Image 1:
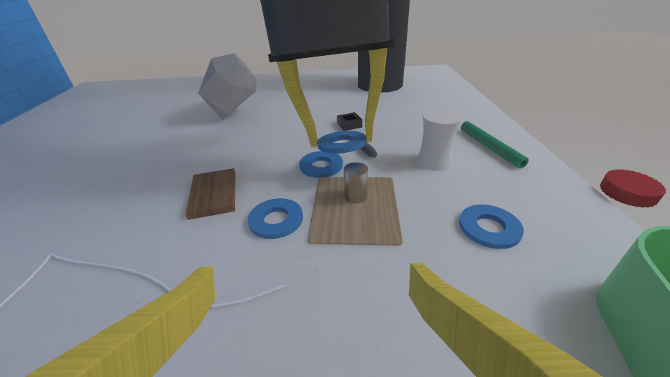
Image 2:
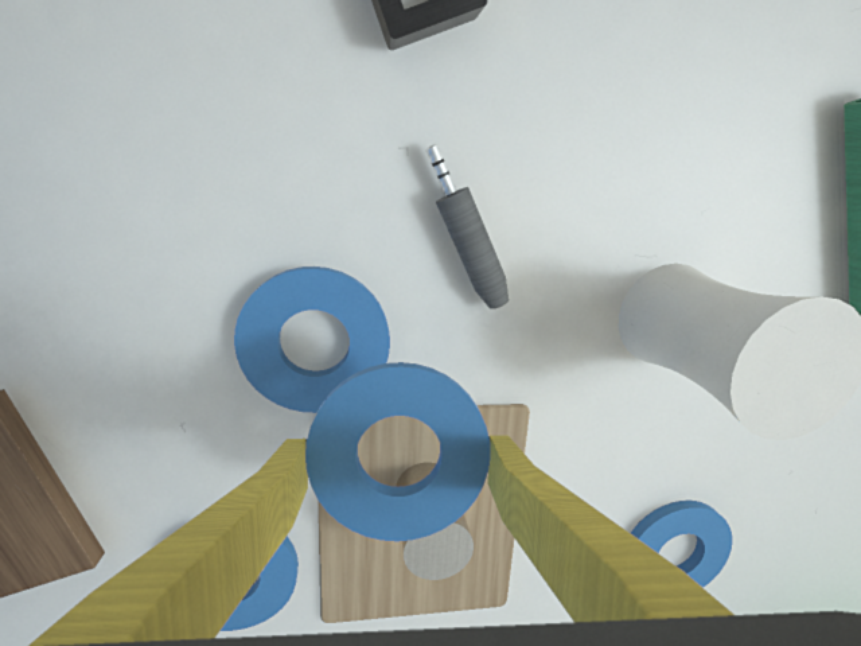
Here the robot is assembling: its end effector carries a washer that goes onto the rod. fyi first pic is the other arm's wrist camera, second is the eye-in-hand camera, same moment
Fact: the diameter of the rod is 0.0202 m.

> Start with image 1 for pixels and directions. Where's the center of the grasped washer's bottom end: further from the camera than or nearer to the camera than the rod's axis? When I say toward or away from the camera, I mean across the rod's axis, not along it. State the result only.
Further

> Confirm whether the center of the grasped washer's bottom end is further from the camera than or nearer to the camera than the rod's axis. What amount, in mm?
Further, 36 mm

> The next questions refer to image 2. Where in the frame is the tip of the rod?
(438, 551)

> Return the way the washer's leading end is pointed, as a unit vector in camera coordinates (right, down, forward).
[-0.07, -0.16, 0.99]

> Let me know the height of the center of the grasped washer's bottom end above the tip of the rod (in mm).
4 mm

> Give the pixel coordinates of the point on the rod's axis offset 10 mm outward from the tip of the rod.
(445, 579)

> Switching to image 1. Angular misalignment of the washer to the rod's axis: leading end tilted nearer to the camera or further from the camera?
Nearer

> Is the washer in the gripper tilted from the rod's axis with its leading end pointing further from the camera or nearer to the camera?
Nearer

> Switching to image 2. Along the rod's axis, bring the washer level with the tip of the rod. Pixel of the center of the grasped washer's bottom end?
(397, 440)

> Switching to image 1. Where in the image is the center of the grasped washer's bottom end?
(342, 144)

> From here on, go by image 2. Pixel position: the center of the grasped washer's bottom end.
(399, 448)

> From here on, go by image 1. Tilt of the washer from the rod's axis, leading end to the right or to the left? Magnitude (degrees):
Right, 5°

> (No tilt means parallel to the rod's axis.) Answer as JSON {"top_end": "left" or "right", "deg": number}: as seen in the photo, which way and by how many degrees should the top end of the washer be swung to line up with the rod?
{"top_end": "right", "deg": 5}

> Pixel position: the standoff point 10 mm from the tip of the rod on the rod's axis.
(355, 158)

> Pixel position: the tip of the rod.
(355, 168)

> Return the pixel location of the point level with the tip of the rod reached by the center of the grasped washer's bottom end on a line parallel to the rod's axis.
(342, 147)
